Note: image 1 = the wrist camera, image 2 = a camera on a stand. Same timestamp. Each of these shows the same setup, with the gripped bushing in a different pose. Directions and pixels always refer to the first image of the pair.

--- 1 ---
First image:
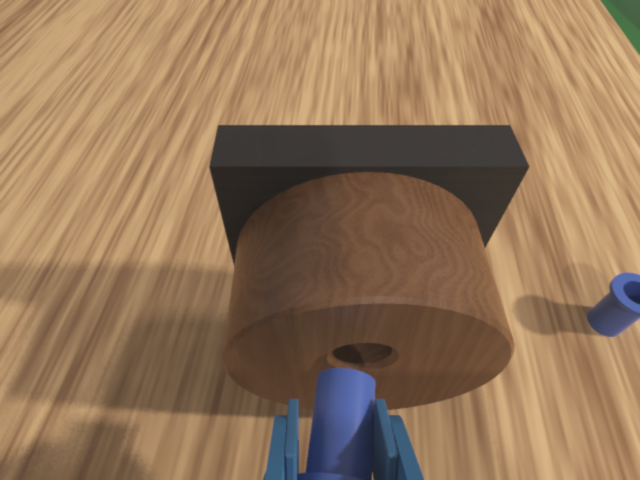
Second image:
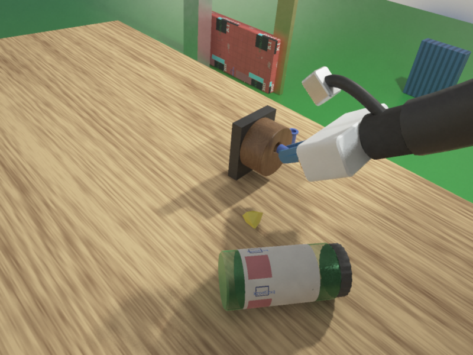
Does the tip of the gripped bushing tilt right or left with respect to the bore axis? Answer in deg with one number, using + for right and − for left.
+7
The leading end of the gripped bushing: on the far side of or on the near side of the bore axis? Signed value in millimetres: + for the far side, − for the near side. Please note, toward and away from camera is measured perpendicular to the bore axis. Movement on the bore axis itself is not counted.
-3.9
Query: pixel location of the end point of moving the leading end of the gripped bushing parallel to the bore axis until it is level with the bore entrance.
(344, 352)
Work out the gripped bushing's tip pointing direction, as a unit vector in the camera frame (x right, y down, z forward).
[0.13, -0.76, 0.63]

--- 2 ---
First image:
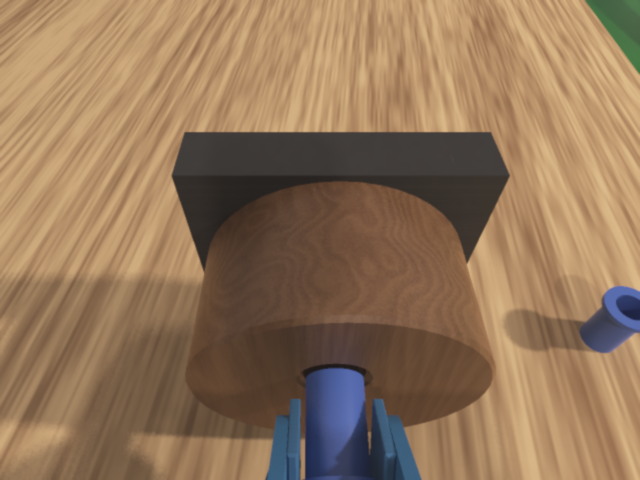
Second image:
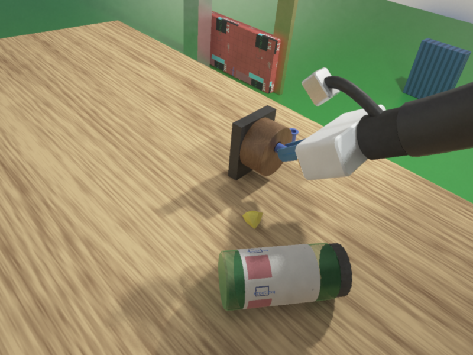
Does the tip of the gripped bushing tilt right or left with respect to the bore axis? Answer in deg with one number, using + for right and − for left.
0
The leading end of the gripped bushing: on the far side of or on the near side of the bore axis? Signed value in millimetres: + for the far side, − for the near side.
0.0
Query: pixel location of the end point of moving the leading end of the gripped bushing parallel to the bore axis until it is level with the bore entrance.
(334, 379)
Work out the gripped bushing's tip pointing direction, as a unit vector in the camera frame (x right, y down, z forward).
[0.00, -0.77, 0.63]

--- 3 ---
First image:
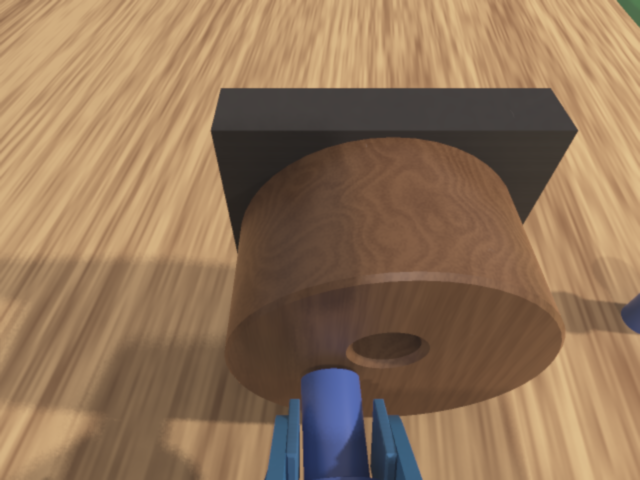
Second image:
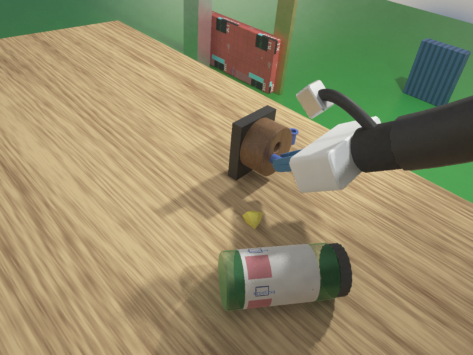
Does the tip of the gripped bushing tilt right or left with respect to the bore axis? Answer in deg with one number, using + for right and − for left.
-2
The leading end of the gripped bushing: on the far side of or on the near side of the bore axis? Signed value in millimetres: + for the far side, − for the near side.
+10.0
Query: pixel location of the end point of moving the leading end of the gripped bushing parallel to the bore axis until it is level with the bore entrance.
(329, 372)
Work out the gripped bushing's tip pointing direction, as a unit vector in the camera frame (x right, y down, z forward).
[-0.04, -0.78, 0.62]
